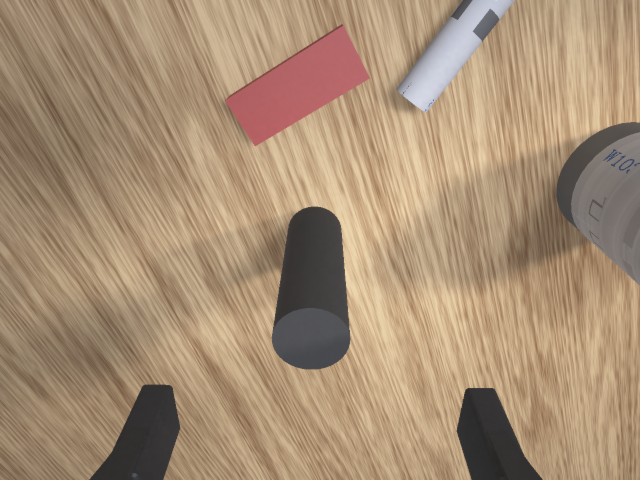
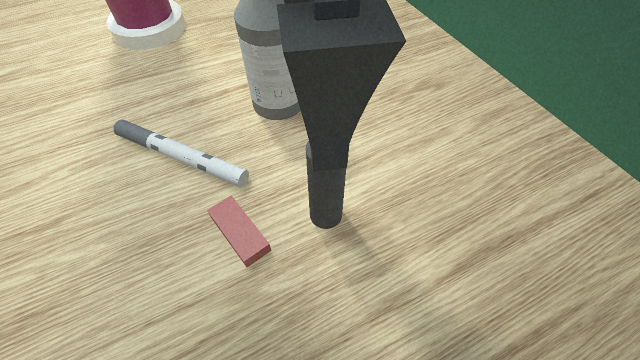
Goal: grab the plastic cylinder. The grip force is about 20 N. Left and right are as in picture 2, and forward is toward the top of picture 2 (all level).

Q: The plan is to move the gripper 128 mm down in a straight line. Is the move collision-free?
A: No
